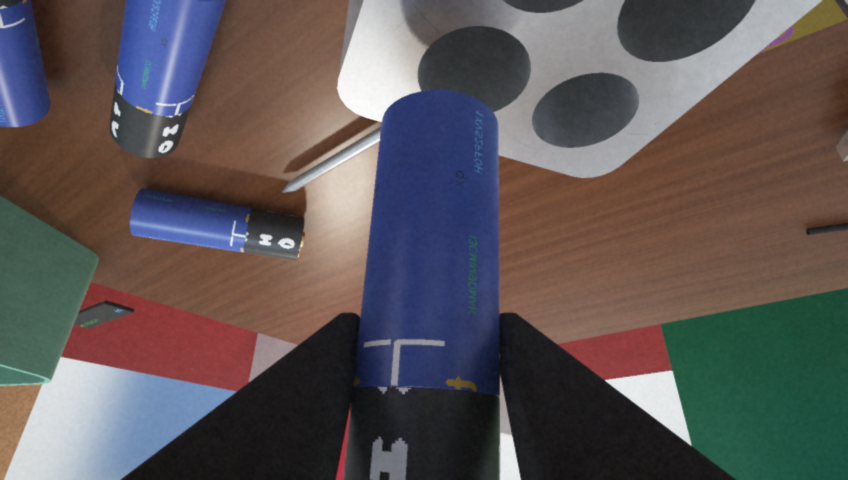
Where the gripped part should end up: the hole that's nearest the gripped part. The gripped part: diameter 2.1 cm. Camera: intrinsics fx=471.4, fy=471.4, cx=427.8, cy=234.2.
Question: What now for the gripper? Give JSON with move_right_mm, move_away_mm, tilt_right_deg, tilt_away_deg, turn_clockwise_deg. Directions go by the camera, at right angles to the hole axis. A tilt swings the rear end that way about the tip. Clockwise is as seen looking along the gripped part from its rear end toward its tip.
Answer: {"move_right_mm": 6.7, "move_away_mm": -0.5, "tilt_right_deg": 4, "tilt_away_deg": -7, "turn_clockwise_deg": 0}
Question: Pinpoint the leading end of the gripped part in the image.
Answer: [439, 126]
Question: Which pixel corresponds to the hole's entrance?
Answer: [473, 75]
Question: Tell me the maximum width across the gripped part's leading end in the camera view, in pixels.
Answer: 116 px
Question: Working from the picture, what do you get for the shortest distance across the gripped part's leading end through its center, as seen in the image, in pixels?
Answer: 70 px
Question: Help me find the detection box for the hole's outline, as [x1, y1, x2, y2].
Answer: [417, 26, 530, 116]
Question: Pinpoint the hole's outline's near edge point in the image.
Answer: [473, 26]
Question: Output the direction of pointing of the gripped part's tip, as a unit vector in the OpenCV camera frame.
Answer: [0.05, -0.92, 0.38]
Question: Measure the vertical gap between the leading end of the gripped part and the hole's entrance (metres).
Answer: 0.0120 m
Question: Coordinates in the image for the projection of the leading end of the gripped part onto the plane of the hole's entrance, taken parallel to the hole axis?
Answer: [438, 80]
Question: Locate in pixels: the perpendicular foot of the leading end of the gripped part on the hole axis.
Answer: [477, 122]
